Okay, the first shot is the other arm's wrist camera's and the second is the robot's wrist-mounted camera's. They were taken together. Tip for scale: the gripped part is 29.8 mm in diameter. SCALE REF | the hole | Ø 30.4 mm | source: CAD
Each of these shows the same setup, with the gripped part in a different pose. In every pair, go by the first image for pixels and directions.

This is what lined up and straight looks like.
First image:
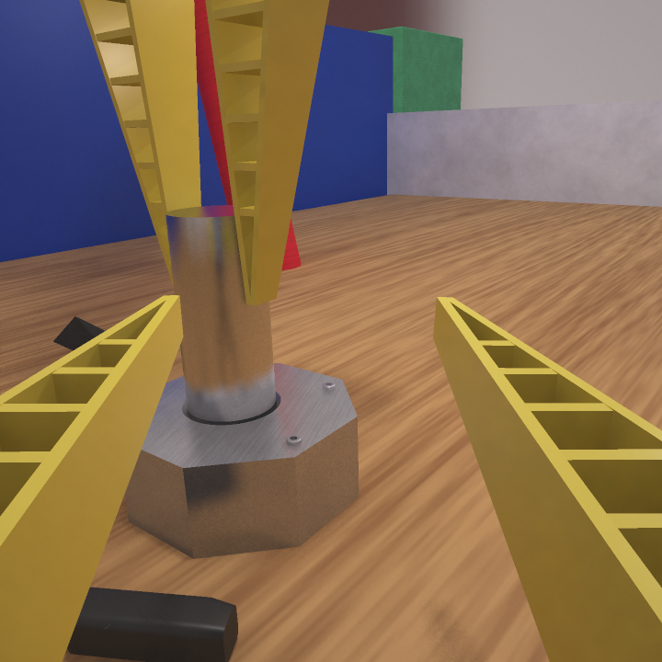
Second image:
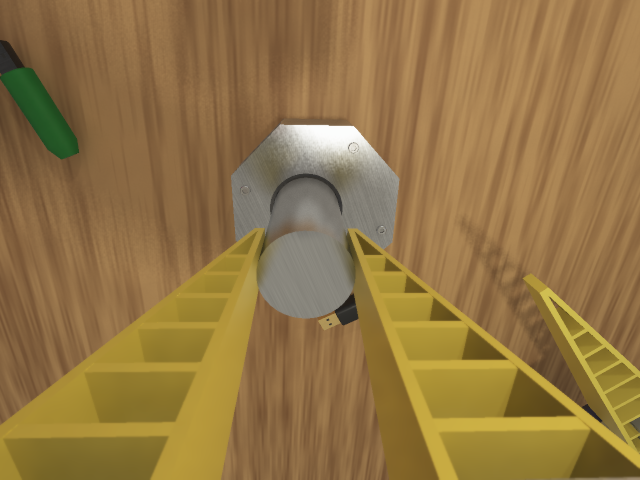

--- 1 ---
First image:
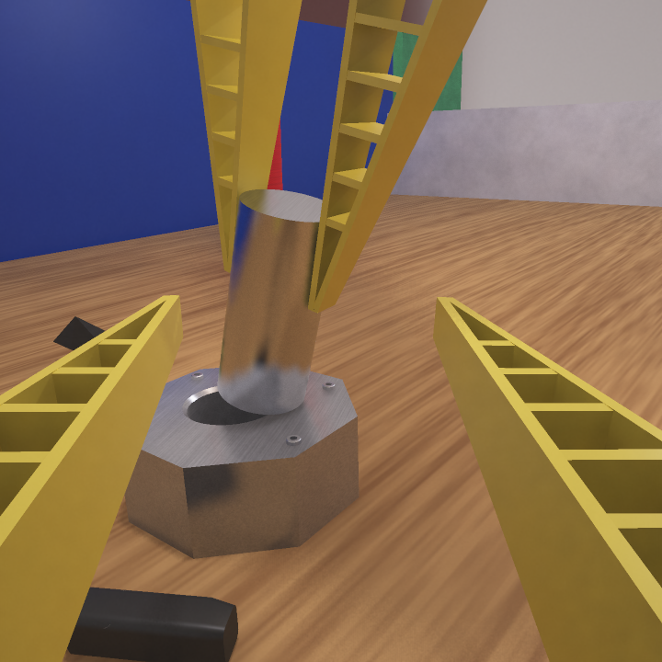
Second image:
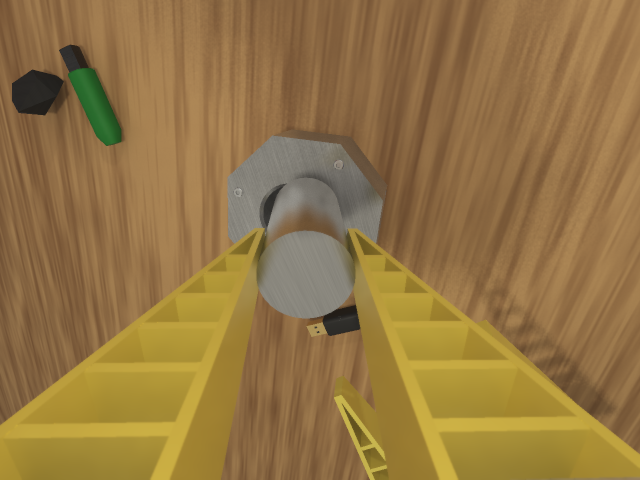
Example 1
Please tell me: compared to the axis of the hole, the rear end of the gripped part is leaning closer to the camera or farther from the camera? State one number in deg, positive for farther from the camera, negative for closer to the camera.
-10.7

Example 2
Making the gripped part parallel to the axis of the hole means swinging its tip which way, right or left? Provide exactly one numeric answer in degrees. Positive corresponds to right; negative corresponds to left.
10.5
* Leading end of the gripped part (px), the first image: (261, 388)
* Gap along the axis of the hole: 4.7 mm

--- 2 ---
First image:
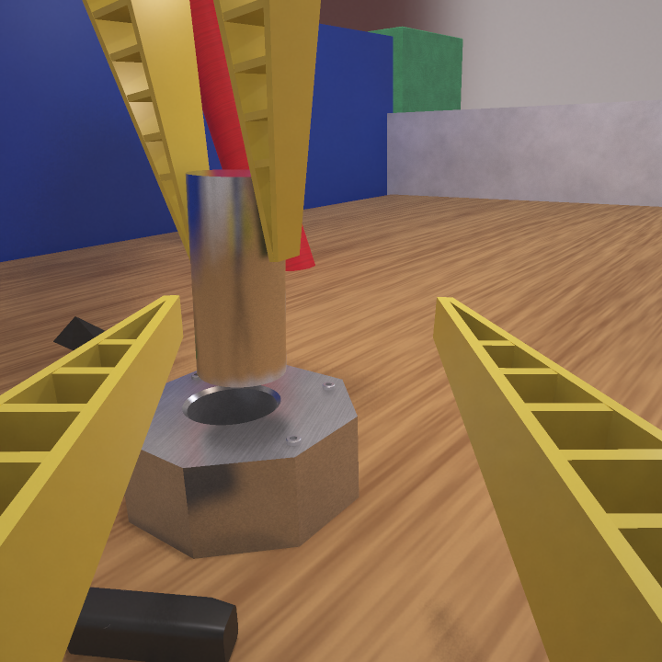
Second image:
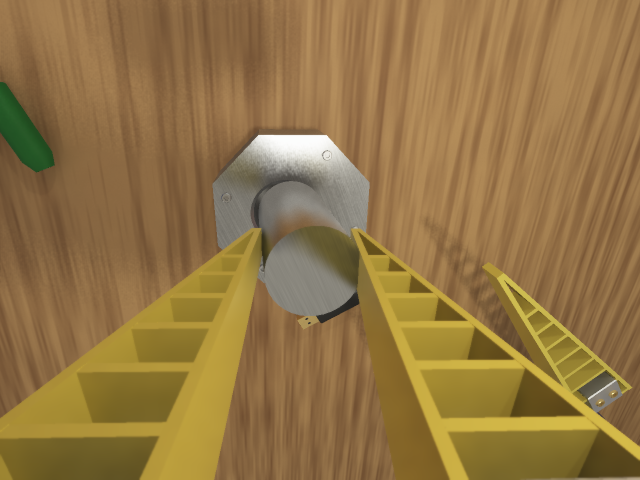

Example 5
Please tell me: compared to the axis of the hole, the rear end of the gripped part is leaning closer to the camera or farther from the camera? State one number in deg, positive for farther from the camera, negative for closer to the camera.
-0.9

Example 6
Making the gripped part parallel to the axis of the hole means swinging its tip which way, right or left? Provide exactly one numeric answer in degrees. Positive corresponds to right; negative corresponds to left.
2.5
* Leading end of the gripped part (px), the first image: (242, 369)
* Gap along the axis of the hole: 11.4 mm

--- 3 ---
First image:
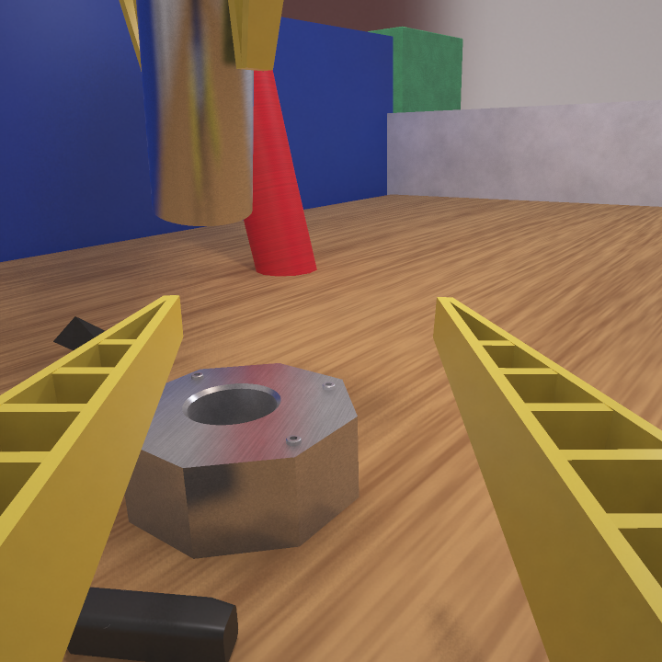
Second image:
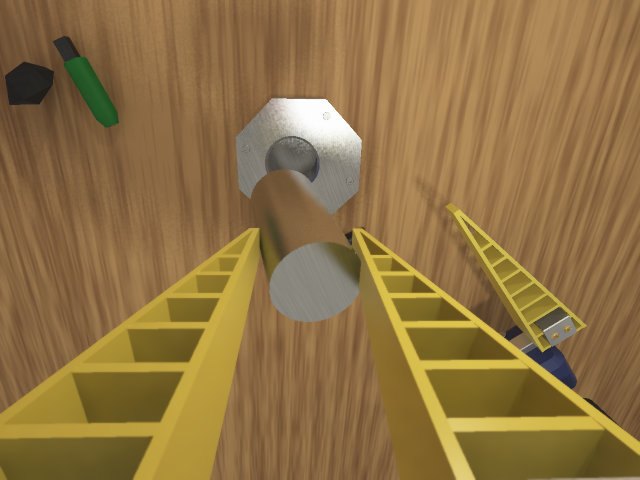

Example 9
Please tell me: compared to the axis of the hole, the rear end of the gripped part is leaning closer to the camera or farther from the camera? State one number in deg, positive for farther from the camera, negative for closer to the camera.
-13.6

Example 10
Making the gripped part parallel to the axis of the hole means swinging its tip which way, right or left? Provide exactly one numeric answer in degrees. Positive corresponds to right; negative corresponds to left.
3.3
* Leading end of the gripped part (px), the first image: (203, 208)
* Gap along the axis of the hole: 65.8 mm

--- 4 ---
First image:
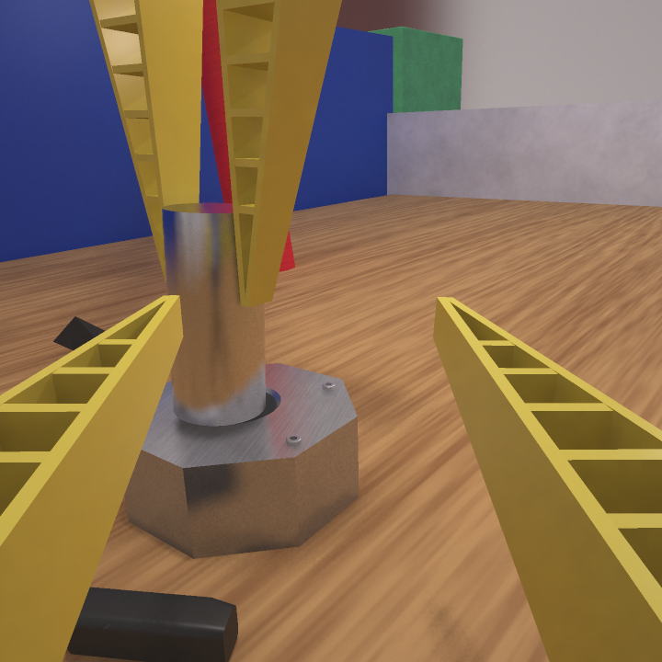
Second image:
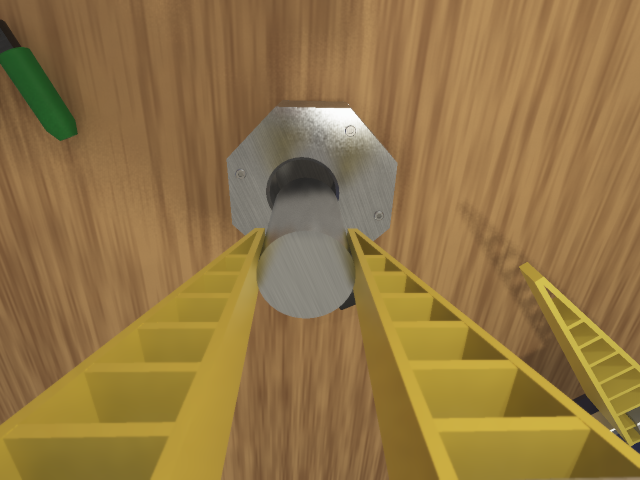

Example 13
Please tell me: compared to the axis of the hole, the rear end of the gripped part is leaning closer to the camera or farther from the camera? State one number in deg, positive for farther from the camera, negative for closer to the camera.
0.4

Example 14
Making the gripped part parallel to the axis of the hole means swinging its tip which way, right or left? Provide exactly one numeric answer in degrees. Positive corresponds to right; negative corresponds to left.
3.1
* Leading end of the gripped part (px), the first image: (220, 405)
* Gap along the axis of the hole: 2.0 mm
